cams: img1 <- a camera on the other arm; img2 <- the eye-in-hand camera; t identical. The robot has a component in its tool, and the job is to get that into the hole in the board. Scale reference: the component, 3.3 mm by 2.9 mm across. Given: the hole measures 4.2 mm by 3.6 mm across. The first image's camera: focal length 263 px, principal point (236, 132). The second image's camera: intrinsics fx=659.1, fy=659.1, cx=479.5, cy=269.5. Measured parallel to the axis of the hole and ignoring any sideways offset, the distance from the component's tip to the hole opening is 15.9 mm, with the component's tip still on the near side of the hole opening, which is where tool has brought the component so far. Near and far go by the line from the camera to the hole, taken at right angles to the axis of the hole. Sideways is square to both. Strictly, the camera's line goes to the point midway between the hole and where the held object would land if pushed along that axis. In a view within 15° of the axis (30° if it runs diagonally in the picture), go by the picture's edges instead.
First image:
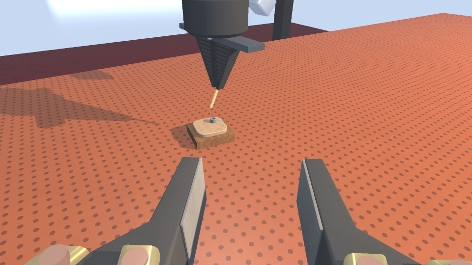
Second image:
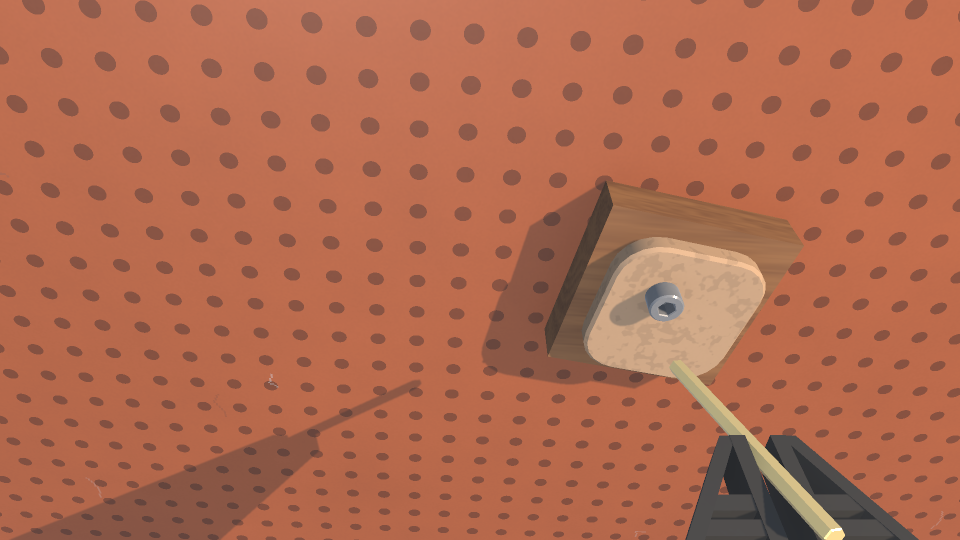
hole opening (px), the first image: (213, 118)
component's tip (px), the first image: (210, 107)
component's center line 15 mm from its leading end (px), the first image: (214, 96)
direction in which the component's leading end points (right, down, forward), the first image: [-0.35, 0.81, 0.46]
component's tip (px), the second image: (676, 365)
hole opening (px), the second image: (666, 309)
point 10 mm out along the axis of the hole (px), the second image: (677, 340)
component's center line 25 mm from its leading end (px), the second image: (738, 433)
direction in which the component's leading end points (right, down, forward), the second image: [-0.16, -0.34, 0.93]
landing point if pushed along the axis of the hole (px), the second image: (659, 315)
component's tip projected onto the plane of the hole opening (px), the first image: (211, 118)
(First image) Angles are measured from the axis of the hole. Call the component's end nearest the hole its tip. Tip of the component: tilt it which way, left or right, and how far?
20° to the right
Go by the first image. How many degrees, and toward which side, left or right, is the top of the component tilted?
20 degrees, right
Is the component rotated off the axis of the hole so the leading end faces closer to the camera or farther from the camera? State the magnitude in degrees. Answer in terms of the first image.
1° closer
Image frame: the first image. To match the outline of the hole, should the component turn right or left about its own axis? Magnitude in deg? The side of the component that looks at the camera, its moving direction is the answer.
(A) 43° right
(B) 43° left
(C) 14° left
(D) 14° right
C
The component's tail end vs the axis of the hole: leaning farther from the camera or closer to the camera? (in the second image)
closer
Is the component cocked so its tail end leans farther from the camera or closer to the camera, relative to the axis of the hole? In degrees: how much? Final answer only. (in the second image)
13° closer
